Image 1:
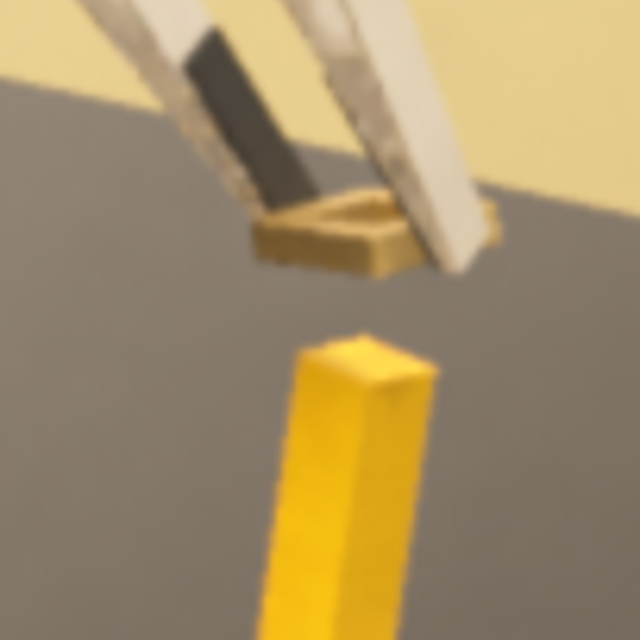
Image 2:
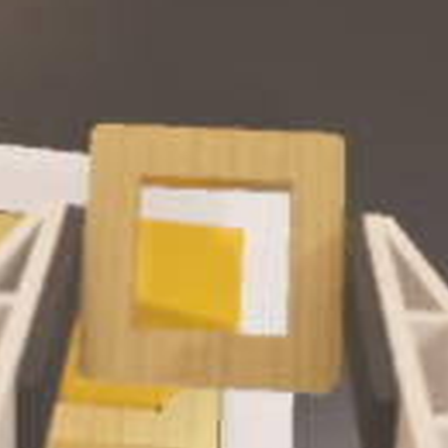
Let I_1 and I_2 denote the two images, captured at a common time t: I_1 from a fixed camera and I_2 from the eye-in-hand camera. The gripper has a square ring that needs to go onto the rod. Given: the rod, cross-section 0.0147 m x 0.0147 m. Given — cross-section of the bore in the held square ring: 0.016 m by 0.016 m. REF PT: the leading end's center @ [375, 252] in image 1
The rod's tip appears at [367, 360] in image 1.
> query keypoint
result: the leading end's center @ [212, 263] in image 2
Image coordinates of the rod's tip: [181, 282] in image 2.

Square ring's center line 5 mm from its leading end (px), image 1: [373, 219]
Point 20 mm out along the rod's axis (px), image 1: [385, 232]
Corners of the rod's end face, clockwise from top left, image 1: [298, 352], [366, 338], [435, 369], [367, 383]
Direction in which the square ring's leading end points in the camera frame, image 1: [0.08, 0.95, 0.30]
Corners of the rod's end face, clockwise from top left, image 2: [124, 215], [244, 228], [239, 349], [115, 337]
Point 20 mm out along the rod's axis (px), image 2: [218, 242]
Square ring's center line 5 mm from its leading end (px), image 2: [213, 255]
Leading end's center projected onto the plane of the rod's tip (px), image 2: [181, 296]
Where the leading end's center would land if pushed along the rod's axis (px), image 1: [359, 362]
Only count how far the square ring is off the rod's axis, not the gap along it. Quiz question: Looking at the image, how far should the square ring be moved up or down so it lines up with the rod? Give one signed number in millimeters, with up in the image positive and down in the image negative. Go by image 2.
+1.7 mm
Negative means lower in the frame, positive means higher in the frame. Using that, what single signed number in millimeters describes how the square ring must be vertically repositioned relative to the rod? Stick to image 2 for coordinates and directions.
+1.7 mm
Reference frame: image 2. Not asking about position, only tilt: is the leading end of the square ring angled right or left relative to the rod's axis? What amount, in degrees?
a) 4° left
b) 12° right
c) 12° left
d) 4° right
b
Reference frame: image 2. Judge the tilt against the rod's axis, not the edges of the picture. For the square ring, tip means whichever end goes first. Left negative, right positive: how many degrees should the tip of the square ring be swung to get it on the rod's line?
-12°
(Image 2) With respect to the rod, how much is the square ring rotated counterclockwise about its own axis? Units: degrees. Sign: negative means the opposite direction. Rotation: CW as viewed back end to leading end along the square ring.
1
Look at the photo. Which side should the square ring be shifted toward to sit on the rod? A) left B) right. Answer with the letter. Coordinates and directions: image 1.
B
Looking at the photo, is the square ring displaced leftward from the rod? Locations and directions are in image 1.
Yes
